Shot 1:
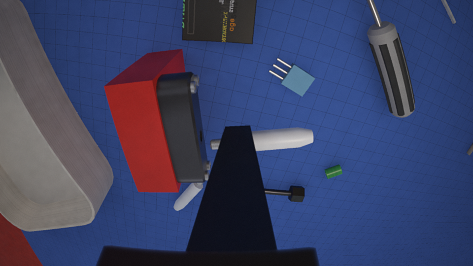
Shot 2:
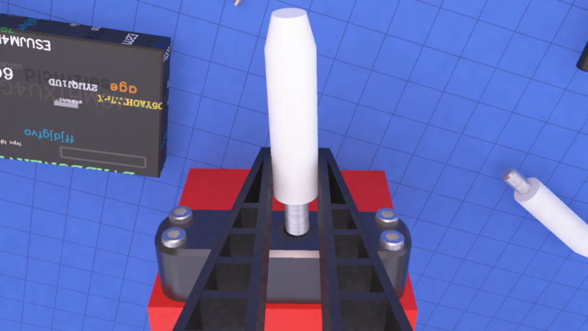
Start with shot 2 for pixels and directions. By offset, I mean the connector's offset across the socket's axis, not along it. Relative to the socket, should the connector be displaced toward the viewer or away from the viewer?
Away from the viewer

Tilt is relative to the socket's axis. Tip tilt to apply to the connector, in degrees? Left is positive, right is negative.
+2°

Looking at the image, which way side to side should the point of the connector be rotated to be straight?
Left
